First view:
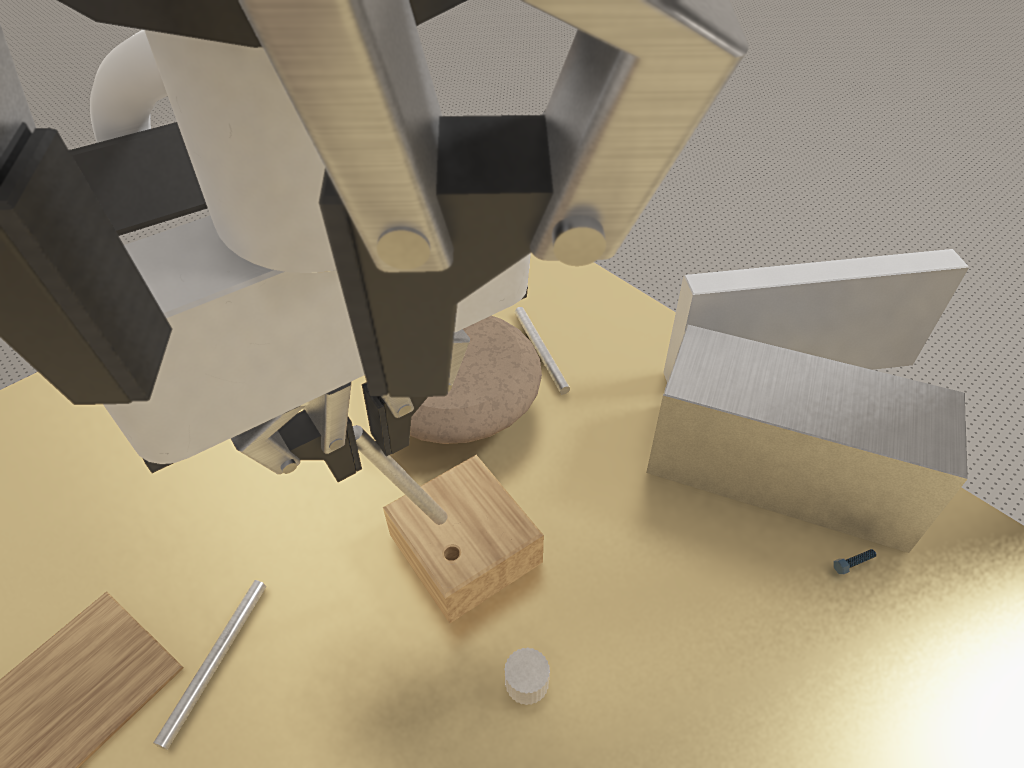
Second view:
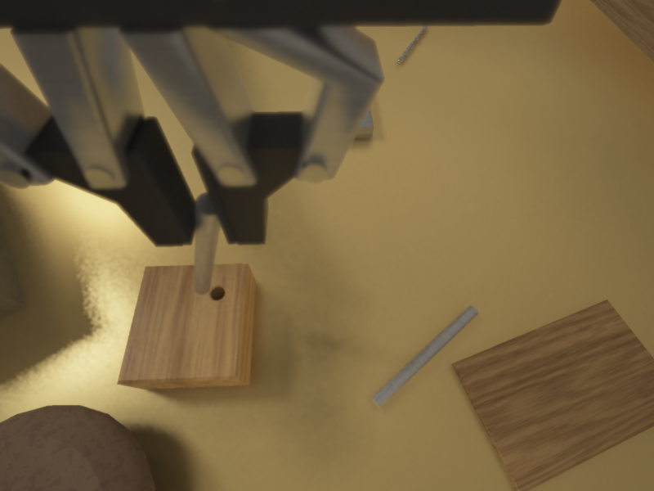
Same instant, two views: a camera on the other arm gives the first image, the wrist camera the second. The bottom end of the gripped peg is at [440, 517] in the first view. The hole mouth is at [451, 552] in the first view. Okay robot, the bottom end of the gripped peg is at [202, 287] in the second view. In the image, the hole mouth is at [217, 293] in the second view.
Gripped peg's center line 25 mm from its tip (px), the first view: [414, 491]
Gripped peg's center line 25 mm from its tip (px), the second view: [204, 267]
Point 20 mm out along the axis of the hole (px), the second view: [204, 276]
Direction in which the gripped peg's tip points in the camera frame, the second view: [-0.34, 0.40, 0.85]
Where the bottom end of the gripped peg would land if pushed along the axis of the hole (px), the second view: [216, 303]
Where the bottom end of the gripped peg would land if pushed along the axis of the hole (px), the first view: [444, 544]

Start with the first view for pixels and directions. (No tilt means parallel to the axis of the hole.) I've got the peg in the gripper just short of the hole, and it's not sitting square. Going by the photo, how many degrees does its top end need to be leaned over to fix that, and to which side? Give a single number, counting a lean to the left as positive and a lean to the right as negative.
-19°

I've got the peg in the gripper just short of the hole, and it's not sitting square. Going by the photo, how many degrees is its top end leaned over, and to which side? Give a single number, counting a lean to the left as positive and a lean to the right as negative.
19°

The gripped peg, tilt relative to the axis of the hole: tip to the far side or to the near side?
Far side

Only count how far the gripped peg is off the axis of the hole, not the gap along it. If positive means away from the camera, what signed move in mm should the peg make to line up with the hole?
-4.6 mm

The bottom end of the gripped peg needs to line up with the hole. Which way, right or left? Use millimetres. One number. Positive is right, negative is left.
2.3

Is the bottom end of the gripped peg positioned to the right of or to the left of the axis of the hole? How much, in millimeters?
2.3 mm left
